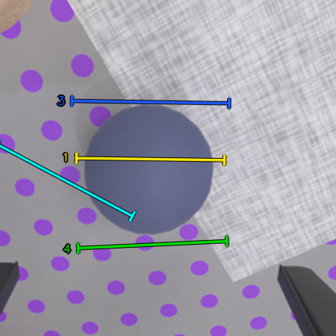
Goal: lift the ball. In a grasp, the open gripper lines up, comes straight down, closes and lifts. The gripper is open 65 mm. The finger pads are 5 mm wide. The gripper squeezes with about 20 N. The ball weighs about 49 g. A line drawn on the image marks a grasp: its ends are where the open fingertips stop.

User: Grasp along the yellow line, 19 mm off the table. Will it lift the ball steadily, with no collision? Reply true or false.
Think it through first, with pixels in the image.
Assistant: Open fingertips: (76, 158) and (224, 160)
Way in: clear.
The fingers overlap it by 35 mm from their tips.
Width at the pads: 53 mm
Once gripped, the pads press on it head-on.
Weight: about 49 g
Center of mass: (148, 168), 2 mm horizontally from the middle of where it's gripped
The pads can hold that.
Answer: true
